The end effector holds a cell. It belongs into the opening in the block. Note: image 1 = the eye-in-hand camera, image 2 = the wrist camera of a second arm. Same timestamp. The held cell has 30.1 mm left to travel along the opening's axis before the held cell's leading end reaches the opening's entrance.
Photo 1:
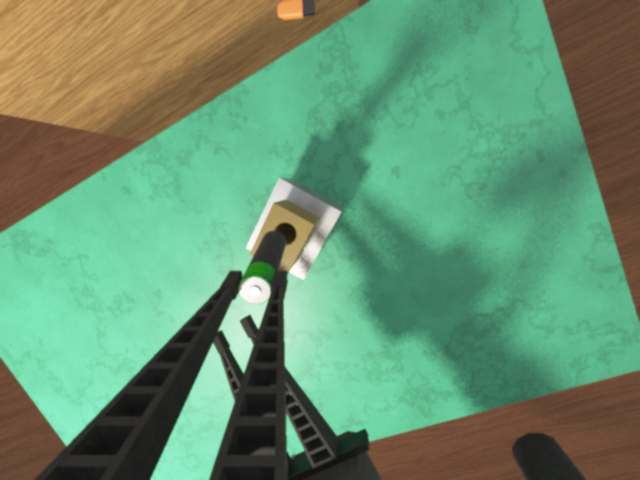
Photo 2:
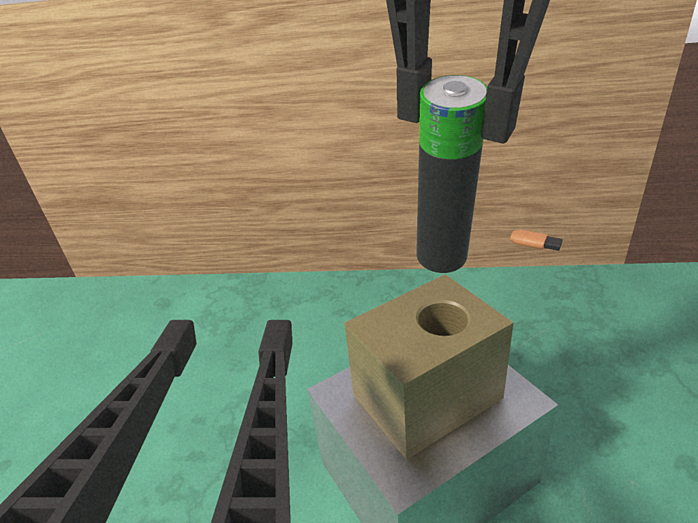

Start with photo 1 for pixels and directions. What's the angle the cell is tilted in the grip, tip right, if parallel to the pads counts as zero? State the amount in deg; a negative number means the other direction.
0
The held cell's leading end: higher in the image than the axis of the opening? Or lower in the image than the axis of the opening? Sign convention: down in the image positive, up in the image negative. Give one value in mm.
+0.2
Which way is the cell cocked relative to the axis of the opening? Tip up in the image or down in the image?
up
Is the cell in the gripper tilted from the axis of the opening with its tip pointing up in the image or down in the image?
up
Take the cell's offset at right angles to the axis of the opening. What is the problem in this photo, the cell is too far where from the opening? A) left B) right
A
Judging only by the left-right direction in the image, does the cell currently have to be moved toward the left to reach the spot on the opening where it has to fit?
No
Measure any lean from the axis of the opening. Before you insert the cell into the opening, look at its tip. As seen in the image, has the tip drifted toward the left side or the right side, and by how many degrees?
The left side, 7 degrees
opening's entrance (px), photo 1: x=285, y=233
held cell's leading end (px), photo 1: x=274, y=241
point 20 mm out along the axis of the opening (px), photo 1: x=279, y=238
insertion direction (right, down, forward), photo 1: [0.12, -0.22, 0.97]
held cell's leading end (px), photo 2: x=441, y=254
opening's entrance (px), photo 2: x=442, y=317
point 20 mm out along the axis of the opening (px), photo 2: x=443, y=277
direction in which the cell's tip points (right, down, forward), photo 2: [0.08, 0.67, 0.74]
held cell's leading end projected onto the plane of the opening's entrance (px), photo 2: x=440, y=316
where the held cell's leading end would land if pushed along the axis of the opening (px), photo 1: x=284, y=233
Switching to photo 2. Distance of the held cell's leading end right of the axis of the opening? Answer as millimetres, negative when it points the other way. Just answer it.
-1.0
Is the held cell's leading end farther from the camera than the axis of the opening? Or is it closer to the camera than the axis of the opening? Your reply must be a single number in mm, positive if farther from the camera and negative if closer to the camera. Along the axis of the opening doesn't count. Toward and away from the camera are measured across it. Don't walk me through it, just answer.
+0.1
